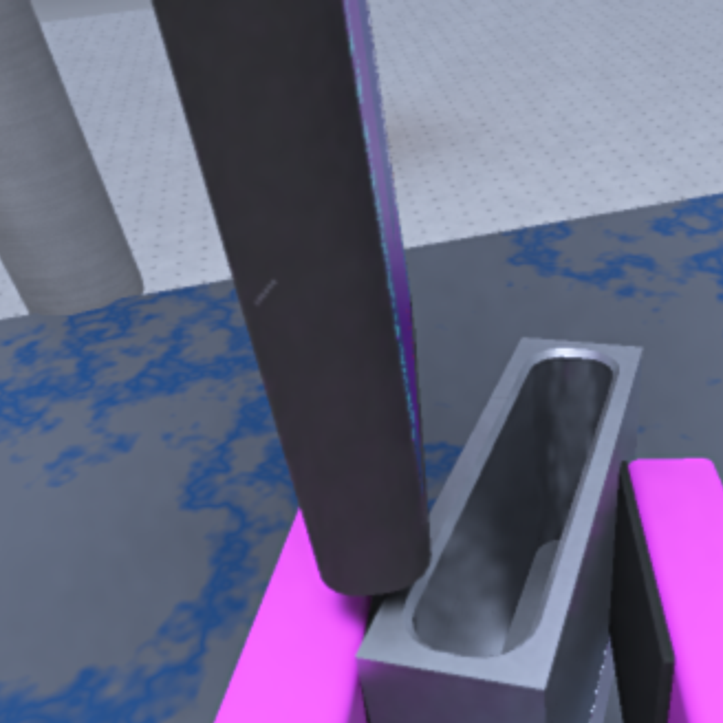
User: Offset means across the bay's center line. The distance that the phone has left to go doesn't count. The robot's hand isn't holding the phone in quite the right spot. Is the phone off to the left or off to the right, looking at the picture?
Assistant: It's off to the left.

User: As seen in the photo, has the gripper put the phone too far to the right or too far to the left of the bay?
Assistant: It has put it too far to the left.

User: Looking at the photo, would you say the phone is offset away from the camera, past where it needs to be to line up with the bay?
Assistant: Yes

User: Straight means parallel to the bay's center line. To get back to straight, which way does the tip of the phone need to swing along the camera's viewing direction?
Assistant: Toward the camera

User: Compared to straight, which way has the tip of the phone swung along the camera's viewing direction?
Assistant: Away from the camera

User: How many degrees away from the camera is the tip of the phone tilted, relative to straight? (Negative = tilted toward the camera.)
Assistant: 2°

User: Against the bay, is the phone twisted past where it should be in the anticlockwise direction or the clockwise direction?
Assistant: anticlockwise
